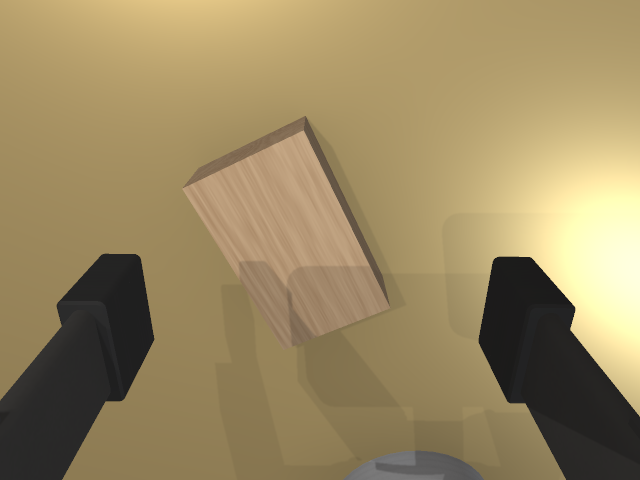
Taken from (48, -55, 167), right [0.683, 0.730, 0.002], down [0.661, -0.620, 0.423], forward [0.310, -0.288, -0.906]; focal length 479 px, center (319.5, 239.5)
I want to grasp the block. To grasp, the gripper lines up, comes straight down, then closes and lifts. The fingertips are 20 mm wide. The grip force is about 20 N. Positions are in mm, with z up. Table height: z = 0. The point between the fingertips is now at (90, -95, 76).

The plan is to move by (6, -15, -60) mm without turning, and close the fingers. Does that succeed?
Yes.

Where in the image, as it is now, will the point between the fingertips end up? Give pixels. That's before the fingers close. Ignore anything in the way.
(298, 246)

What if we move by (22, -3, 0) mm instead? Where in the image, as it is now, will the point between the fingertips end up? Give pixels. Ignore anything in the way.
(370, 364)

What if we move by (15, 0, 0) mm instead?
(360, 340)

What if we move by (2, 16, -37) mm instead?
(363, 203)

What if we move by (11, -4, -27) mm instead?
(333, 281)
